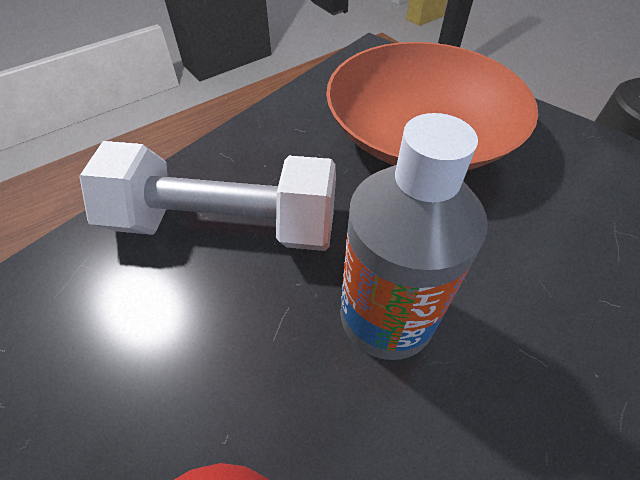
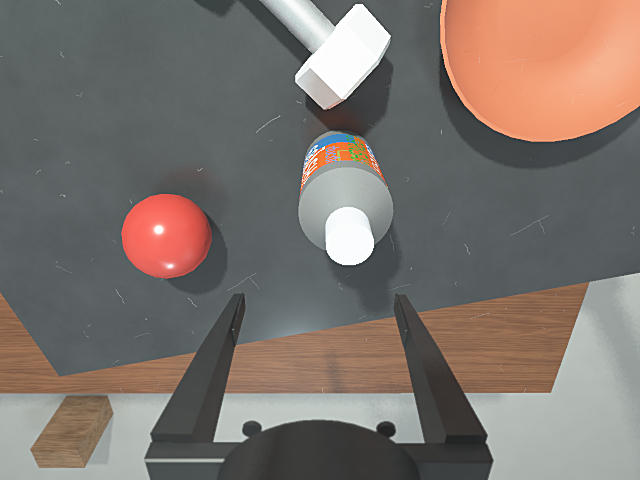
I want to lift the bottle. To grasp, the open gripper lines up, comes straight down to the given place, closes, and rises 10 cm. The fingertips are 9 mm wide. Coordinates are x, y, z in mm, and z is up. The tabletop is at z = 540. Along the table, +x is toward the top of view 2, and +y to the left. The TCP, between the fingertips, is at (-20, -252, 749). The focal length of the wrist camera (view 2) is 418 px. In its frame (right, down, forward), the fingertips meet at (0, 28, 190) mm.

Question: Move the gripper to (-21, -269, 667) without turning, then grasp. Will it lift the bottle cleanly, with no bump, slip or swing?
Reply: Yes

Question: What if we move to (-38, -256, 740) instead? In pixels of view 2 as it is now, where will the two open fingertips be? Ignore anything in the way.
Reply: (260, 319) and (397, 320)

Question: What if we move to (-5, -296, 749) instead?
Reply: (344, 272) and (499, 273)

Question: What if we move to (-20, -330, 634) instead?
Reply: (383, 203) and (481, 204)

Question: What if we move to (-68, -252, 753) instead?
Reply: (251, 384) and (387, 385)

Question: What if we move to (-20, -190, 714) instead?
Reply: (139, 260) and (267, 261)

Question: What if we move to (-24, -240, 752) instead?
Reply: (218, 311) and (368, 312)

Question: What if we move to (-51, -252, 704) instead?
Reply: (261, 298) and (377, 299)

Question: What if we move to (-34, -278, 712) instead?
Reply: (305, 281) and (428, 282)
